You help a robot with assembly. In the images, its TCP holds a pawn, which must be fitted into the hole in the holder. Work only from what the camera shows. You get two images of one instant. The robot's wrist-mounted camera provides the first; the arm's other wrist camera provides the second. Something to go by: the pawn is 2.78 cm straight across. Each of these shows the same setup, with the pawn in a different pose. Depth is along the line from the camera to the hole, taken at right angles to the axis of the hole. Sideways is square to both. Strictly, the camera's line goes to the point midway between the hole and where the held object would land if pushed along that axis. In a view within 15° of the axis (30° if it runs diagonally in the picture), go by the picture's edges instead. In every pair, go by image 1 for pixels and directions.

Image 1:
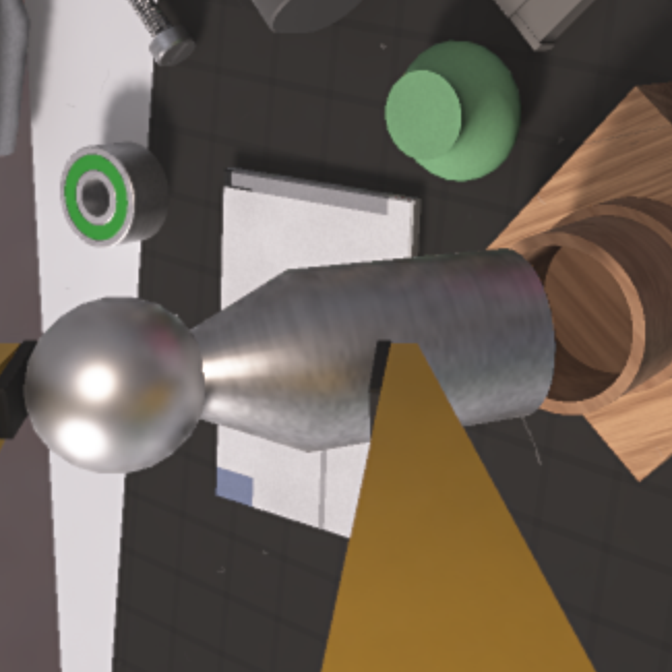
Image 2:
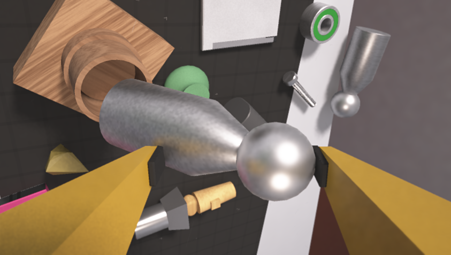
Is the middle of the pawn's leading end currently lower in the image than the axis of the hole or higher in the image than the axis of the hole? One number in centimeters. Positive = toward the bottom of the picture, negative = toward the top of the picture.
-0.20

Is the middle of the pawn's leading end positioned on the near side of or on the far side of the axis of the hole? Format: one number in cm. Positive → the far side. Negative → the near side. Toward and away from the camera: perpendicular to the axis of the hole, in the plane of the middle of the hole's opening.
-0.10

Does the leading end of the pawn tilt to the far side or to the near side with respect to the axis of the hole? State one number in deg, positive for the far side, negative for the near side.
-29
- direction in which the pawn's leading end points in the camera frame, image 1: [0.88, -0.07, 0.47]

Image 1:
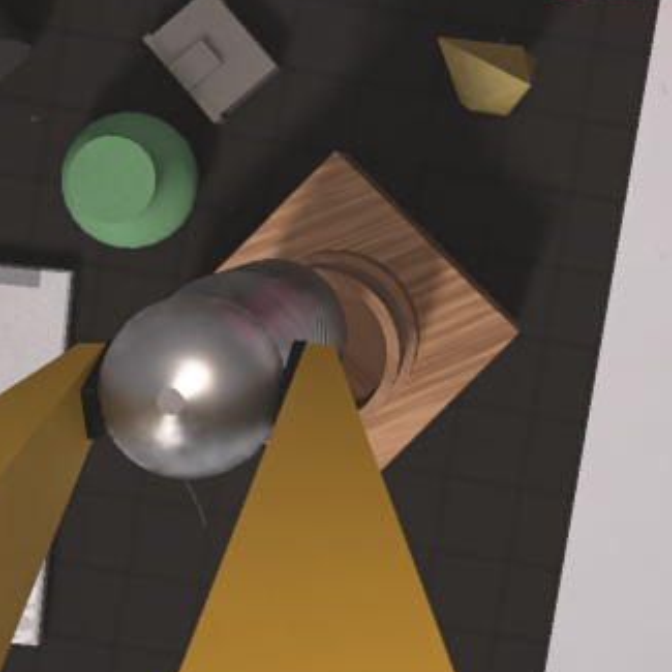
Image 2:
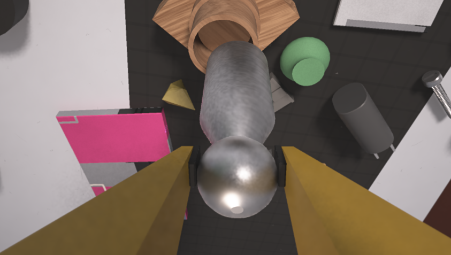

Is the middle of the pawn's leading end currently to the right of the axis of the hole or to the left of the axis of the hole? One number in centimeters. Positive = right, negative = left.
-0.64

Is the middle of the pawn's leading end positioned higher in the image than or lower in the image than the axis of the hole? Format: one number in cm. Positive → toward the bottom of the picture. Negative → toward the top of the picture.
-0.51

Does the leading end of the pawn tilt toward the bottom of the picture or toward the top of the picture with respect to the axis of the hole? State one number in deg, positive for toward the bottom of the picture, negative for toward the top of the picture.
0
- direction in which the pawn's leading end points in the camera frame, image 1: [0.00, -0.02, 1.00]
